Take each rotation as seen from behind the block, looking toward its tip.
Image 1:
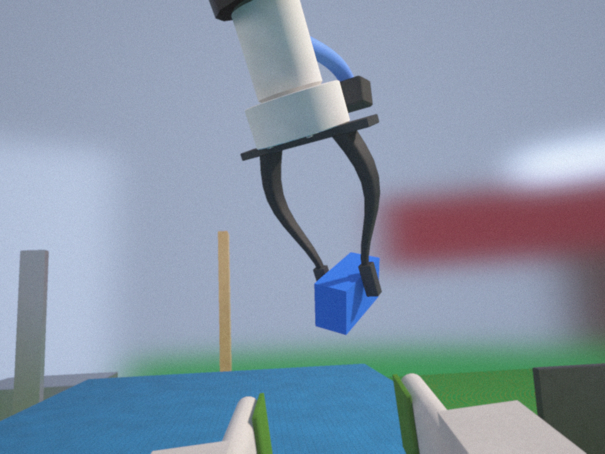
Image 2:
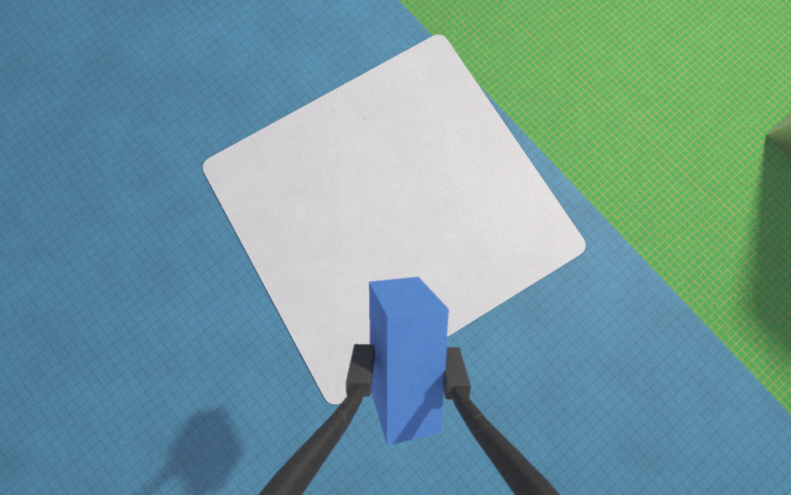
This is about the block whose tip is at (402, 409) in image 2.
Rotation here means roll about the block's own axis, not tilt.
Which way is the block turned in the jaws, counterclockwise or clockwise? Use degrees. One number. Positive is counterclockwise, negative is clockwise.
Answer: 16
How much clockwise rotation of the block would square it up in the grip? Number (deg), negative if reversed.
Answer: 16
